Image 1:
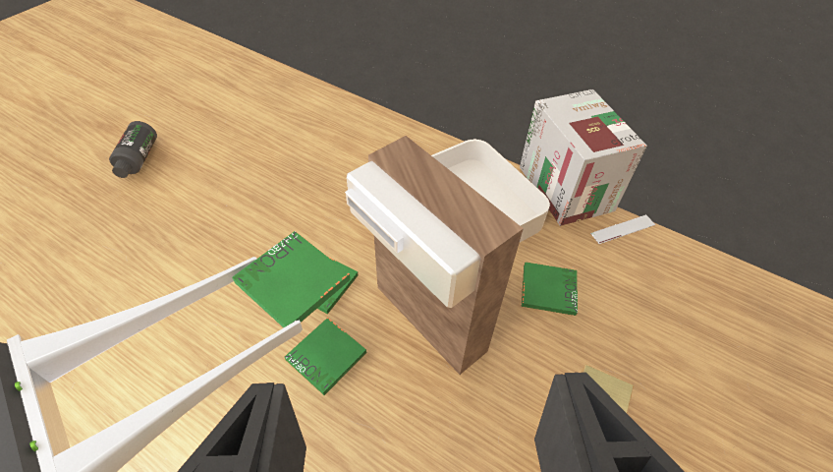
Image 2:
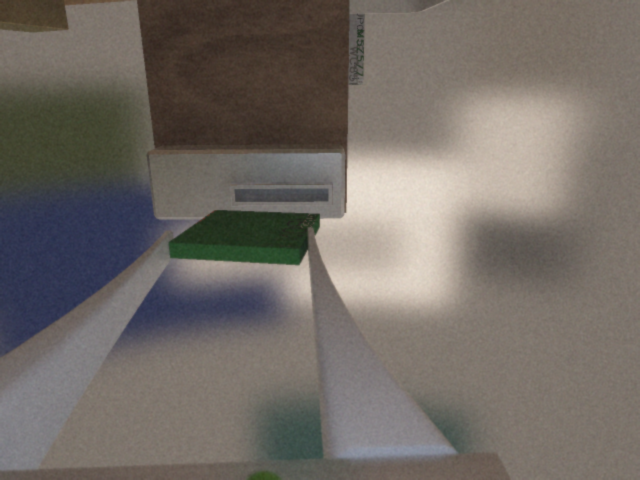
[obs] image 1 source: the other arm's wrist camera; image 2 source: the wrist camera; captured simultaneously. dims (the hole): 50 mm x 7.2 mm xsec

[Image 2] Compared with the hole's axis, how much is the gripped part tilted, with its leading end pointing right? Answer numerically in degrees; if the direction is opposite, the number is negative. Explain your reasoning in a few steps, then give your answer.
Leading end at (266, 218)
30 mm back along its center line: (246, 238)
If it were straight, that would be at (258, 239)
The difference has a component of 11.5 px left
At about 2.53 px/mm, that's 11.5 / 2.53 = 4.5 mm
Its tail end leans asin(4.5 / 30) = 9° that way, so its leading end points right
Final answer: 9
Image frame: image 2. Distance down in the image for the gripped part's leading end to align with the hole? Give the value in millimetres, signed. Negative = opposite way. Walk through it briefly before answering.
Leading end at (266, 218), hole at (281, 195)
Gap along the axis ≈ 39.2 mm
Pushed straight in, it lands at (275, 197)
Its miss has a component of 2.4 px down in the image
Scale that way ≈ 1.83 px/mm
Offset = 2.4 / 1.83 = 1.3 mm
Final answer: -1.3
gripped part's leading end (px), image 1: (322, 254)
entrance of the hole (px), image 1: (370, 221)
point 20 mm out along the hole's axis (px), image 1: (344, 237)
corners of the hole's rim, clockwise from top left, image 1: (347, 196), (394, 241), (394, 248), (348, 203)
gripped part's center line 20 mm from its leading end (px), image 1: (296, 274)
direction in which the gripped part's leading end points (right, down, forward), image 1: [0.66, -0.58, 0.48]
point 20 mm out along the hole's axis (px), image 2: (278, 204)
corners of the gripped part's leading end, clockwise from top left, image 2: (215, 209), (320, 213), (320, 226), (216, 222)
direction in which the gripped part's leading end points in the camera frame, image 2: [0.17, -0.32, 0.93]
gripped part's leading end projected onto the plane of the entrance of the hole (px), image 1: (373, 223)
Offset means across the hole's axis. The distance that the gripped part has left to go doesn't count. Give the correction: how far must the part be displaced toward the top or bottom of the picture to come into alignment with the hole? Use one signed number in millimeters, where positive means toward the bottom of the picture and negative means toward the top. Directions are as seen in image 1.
-2.0 mm
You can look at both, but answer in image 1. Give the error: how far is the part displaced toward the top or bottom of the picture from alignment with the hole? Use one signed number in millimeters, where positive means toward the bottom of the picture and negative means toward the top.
+2.0 mm
